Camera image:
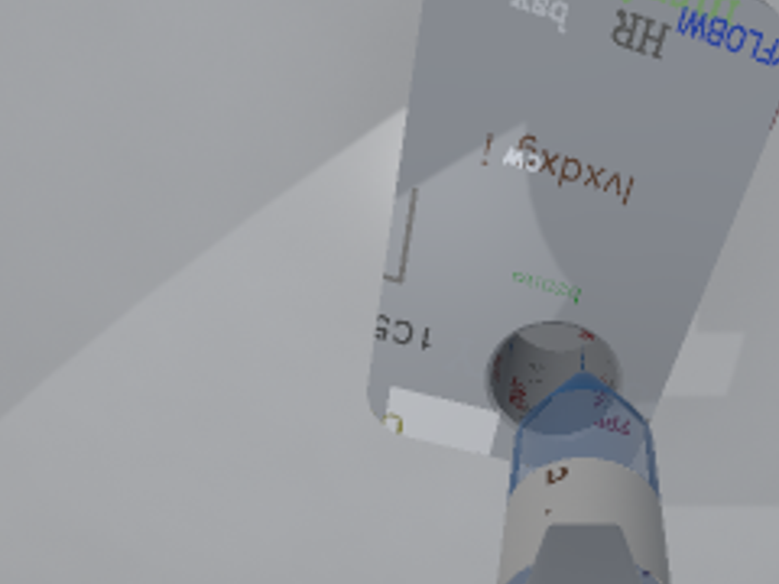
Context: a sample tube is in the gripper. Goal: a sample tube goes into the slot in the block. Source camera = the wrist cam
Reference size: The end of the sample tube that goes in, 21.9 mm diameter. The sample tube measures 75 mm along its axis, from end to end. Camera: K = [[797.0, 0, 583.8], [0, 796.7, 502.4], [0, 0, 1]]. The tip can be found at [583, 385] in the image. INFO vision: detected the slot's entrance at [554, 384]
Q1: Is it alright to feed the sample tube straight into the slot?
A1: Not yet. Move the sample tube 5.2 mm left. Then slide it straight in.
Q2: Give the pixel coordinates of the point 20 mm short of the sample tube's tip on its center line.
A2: [583, 451]
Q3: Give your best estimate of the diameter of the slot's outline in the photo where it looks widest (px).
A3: 128
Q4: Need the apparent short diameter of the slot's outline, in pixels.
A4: 111
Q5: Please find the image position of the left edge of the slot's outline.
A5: [490, 382]
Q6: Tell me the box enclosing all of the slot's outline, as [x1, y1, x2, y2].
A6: [490, 326, 618, 437]
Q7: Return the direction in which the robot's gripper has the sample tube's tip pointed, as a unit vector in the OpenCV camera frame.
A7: [0.00, -0.63, 0.78]
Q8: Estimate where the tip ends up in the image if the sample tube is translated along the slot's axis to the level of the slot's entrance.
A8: [583, 384]
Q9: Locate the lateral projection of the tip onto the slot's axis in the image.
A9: [554, 385]
